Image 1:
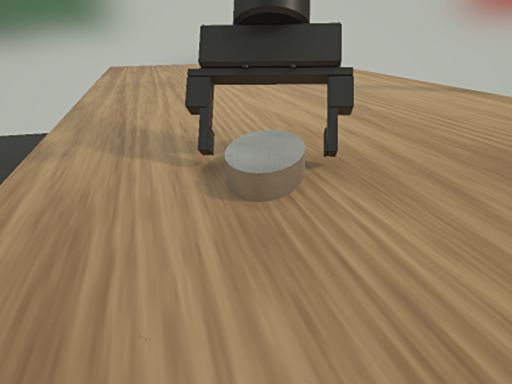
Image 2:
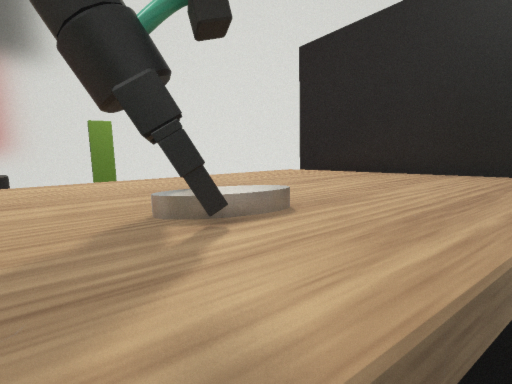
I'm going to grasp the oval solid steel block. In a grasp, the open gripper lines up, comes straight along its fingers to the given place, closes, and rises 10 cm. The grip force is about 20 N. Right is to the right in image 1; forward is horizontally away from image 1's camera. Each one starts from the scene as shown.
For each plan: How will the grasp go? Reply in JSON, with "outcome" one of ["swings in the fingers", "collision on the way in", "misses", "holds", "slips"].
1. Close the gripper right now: {"outcome": "holds"}
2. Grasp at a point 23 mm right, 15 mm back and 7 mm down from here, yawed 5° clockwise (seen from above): {"outcome": "collision on the way in"}
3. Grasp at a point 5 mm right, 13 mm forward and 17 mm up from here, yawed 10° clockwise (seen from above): {"outcome": "misses"}
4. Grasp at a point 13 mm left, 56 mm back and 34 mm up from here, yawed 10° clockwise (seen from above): {"outcome": "misses"}
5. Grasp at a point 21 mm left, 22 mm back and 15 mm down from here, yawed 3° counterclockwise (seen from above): {"outcome": "collision on the way in"}
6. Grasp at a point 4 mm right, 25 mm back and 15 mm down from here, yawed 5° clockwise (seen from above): {"outcome": "collision on the way in"}
